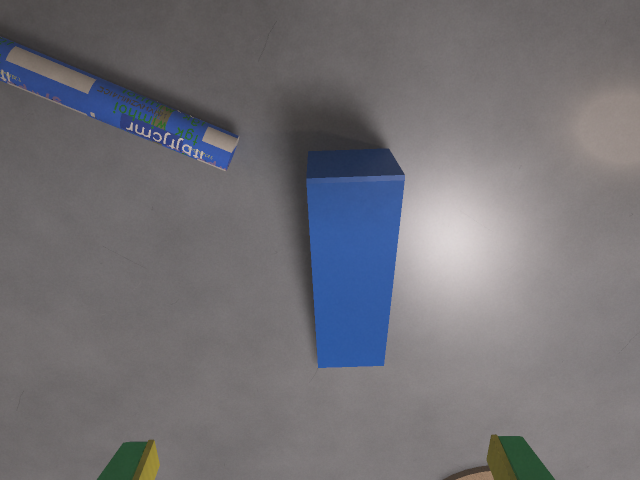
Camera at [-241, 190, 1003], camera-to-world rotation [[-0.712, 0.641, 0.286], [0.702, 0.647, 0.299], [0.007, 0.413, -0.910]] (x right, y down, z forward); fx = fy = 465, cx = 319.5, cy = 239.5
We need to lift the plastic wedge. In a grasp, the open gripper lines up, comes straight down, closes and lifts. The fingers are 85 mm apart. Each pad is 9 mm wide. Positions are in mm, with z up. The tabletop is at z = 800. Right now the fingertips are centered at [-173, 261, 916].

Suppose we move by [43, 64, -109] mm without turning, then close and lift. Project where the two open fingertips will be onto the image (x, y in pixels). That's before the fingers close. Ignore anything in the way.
[267, 386] and [425, 383]

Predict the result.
The fingers miss it, and close on air.
